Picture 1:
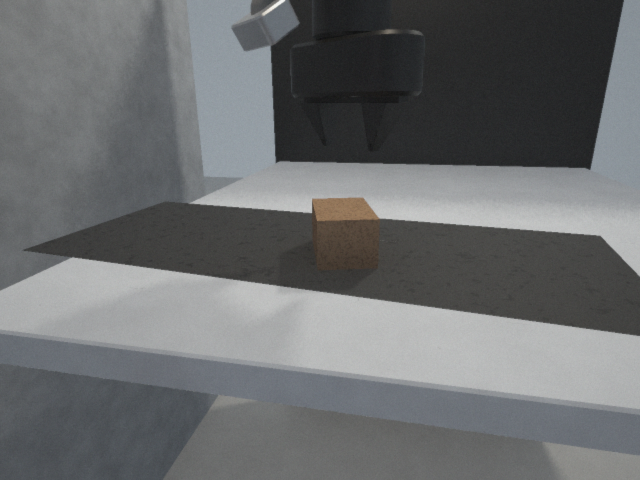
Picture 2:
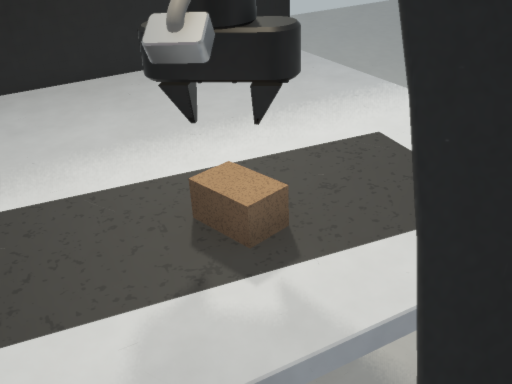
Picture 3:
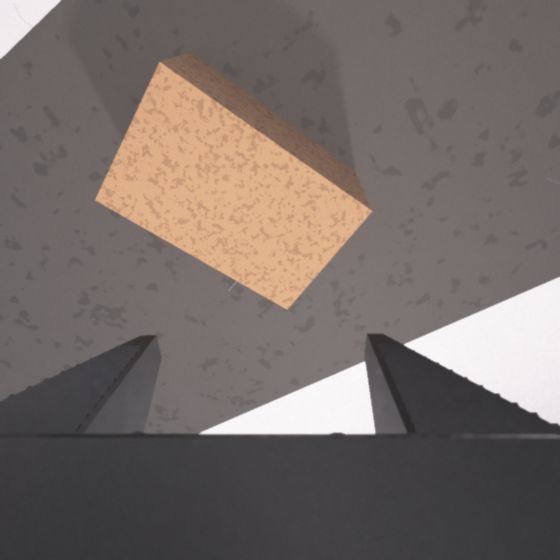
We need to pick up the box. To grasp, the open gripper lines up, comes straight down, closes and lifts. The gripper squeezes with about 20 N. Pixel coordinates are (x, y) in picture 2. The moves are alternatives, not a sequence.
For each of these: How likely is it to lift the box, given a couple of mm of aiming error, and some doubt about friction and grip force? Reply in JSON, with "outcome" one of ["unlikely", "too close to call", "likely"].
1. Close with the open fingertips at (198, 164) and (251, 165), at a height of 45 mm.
{"outcome": "unlikely"}
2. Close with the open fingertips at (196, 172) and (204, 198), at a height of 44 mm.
{"outcome": "unlikely"}
